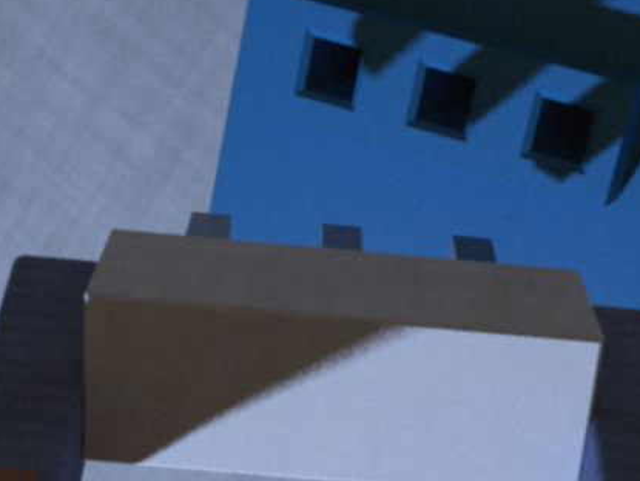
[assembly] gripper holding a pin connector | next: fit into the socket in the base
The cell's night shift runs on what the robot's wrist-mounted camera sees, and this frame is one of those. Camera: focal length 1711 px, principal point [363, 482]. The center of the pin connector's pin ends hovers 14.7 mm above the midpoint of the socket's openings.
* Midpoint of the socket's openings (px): [443, 100]
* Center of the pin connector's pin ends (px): [340, 243]
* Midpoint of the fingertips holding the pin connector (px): [339, 330]
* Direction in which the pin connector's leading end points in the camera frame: [-0.01, -0.43, 0.90]
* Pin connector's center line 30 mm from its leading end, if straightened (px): [205, 301]
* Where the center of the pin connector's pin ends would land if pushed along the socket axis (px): [390, 222]
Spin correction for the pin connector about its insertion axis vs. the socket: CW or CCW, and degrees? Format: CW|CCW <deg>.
CW 6
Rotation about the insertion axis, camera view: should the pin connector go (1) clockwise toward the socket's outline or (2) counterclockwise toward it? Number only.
1
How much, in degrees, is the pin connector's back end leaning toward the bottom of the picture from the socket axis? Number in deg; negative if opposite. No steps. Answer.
15
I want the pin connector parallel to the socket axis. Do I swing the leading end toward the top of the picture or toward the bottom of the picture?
Down
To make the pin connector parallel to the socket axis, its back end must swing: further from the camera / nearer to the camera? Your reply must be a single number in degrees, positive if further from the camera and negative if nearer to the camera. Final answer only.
16
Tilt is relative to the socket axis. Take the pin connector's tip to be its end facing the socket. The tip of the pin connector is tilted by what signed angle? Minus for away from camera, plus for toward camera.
-16°
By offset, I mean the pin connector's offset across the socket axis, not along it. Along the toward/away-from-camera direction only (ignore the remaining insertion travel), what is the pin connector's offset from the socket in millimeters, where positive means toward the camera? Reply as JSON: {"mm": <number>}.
{"mm": -9.1}
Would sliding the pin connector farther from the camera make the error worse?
Yes
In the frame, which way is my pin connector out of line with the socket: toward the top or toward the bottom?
bottom
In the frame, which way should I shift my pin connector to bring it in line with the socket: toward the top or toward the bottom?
top
